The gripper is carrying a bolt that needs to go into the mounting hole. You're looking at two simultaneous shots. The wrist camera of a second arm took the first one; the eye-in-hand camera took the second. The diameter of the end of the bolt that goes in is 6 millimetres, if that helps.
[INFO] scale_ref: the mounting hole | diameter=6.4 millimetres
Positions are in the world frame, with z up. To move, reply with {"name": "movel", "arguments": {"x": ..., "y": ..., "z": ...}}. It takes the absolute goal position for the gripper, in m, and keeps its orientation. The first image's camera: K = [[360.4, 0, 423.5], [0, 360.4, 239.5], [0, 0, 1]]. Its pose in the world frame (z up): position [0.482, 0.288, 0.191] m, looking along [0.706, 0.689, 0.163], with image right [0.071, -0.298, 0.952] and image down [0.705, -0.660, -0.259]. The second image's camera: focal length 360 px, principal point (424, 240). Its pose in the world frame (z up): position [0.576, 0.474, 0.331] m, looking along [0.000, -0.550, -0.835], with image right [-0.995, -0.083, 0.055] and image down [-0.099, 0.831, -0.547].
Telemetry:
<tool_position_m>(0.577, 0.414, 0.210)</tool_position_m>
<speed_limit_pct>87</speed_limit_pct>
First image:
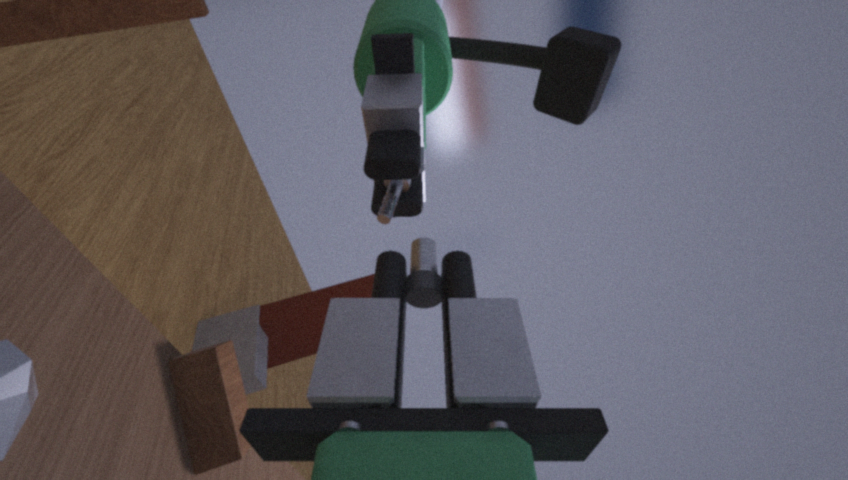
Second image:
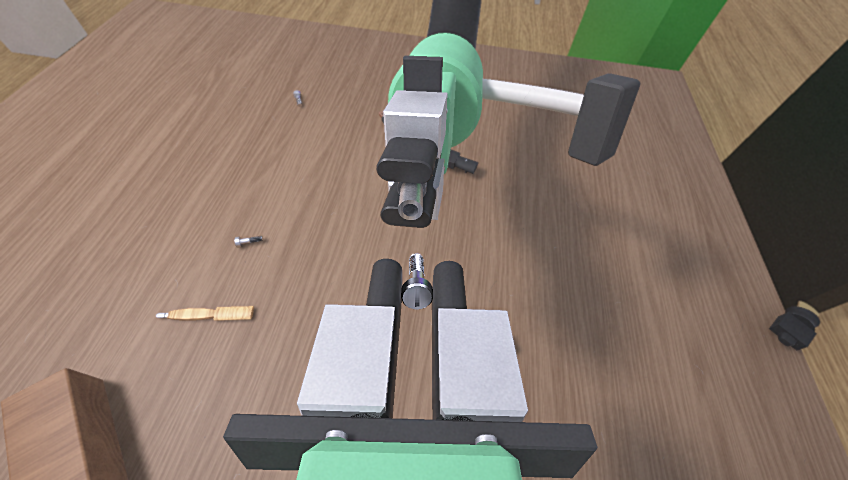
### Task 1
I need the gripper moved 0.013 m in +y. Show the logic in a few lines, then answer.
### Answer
Now at (0.577, 0.414, 0.210)
Move by (0.000, 0.013, 0.000)
x: 0.577 + 0.000 = 0.577
y: 0.414 + 0.013 = 0.427
z: 0.210 + 0.000 = 0.210
So: {"name": "movel", "arguments": {"x": 0.577, "y": 0.427, "z": 0.210}}
